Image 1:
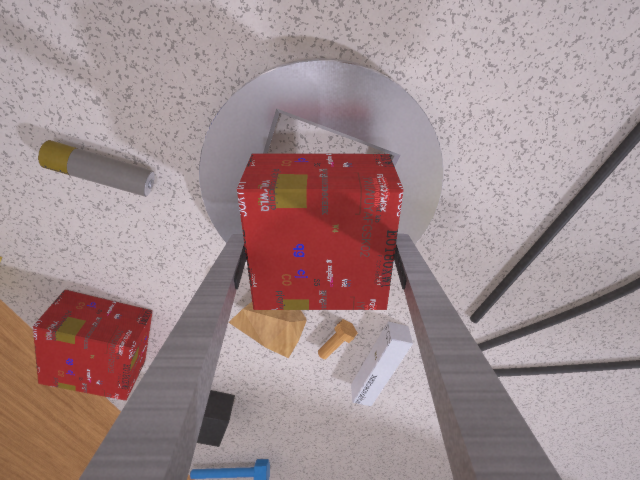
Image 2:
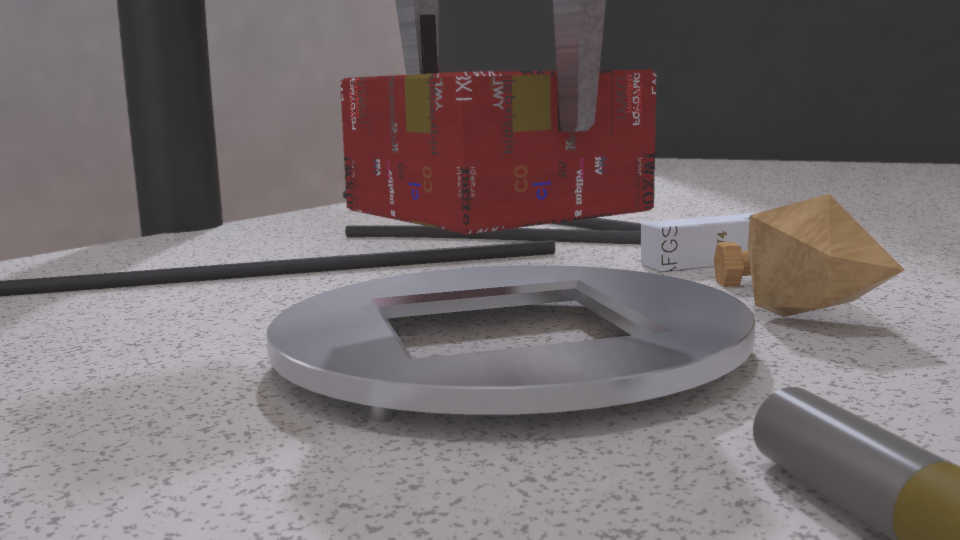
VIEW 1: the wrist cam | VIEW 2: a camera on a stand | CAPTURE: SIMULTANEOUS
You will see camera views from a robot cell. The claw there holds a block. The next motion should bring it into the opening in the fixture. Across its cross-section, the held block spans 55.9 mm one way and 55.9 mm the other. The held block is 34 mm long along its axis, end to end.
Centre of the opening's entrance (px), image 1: (317, 189)

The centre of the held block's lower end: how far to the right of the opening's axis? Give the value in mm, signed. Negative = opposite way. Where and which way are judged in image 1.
1.4

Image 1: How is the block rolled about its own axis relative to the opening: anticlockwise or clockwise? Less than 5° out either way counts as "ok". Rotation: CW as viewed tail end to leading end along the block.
Anticlockwise

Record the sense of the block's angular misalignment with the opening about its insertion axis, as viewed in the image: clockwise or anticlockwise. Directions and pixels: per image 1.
anticlockwise
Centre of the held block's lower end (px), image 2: (495, 210)
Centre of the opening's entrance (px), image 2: (507, 313)
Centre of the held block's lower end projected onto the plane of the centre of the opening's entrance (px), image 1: (320, 186)
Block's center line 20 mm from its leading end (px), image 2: (494, 131)
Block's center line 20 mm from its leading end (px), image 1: (320, 237)
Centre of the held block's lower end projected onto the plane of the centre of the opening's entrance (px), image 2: (499, 313)

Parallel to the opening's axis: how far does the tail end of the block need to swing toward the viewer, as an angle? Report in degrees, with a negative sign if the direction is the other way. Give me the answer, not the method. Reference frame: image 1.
1

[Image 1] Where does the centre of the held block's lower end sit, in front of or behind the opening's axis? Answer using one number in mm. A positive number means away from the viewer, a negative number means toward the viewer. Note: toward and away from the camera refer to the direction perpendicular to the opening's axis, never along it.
-1.5

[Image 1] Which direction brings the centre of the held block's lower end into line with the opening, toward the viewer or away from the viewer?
Away
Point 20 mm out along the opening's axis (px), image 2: (504, 237)

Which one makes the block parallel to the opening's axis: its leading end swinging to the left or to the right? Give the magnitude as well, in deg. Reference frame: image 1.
0°
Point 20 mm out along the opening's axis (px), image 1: (317, 208)
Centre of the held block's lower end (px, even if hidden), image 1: (320, 212)

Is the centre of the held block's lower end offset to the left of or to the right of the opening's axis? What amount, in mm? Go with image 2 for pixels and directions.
2.1 mm left

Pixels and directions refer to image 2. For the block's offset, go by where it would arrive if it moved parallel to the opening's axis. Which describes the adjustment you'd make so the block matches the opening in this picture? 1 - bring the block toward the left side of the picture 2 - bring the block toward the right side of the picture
2
